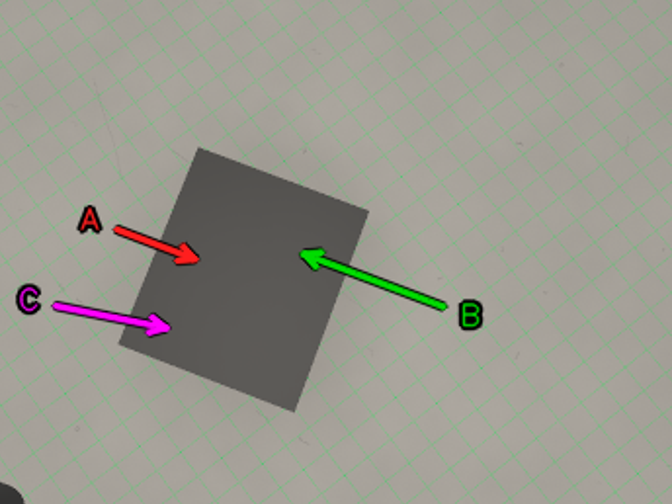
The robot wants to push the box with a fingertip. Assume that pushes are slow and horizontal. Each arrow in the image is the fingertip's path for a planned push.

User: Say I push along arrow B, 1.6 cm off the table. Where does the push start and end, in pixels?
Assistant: From (443, 306) to (304, 254)

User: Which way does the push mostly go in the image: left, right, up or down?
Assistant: left

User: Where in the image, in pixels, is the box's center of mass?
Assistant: (246, 280)

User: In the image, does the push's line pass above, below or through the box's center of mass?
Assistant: Above it

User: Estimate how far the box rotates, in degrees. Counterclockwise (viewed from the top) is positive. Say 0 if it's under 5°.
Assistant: 13
